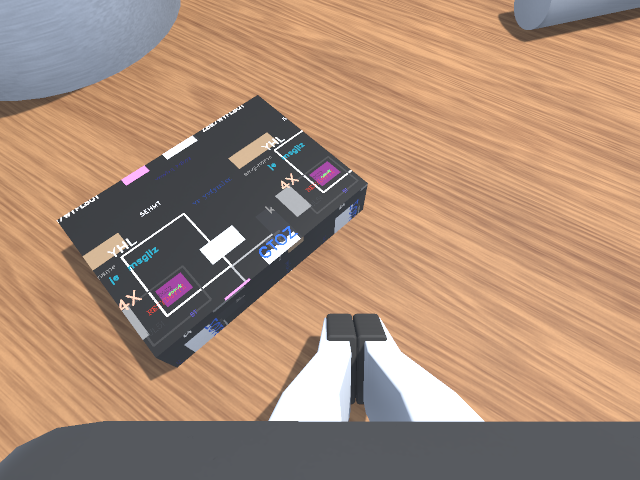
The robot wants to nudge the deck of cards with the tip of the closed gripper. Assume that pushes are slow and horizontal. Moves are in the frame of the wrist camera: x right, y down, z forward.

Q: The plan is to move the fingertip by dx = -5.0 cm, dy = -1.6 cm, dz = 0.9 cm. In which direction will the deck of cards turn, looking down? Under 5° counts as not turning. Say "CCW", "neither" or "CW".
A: CW

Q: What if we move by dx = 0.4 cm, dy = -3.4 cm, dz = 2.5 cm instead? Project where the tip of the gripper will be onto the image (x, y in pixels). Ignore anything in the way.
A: (356, 239)

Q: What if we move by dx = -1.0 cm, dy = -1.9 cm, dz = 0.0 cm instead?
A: (321, 283)

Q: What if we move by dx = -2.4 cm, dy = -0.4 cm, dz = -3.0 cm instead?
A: (262, 362)
